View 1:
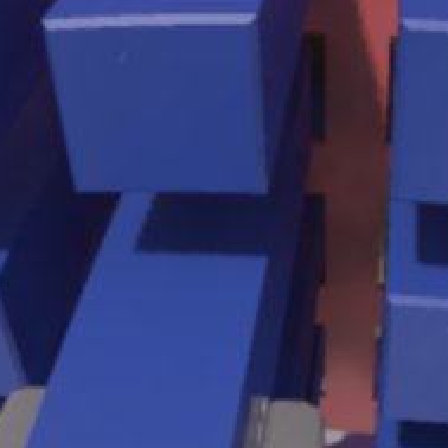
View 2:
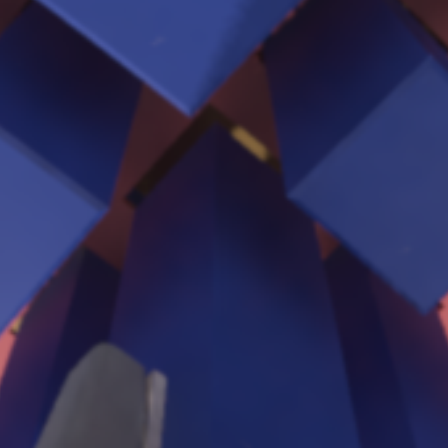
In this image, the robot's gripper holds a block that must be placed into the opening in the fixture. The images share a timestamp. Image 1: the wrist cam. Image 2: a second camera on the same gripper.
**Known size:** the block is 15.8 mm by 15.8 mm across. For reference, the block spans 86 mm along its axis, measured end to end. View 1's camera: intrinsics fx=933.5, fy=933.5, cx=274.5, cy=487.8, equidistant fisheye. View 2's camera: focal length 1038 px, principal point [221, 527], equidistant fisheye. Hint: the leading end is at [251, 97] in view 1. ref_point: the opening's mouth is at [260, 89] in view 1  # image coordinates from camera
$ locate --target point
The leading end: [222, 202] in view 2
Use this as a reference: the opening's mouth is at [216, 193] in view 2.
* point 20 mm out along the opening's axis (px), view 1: [238, 169]
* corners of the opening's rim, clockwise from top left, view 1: [190, 31], [325, 32], [326, 146], [201, 142]
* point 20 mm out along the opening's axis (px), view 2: [215, 254]
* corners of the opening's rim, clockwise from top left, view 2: [209, 102], [312, 188], [222, 278], [121, 200]
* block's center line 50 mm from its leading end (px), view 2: [222, 410]
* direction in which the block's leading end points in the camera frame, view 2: [0.00, -0.63, 0.78]
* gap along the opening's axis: 2 mm
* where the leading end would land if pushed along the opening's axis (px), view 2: [222, 197]
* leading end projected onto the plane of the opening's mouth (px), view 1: [253, 90]
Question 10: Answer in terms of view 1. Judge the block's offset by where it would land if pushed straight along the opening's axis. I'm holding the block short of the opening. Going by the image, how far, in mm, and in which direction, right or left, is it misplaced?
1 mm, left
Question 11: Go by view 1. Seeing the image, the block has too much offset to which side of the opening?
The left
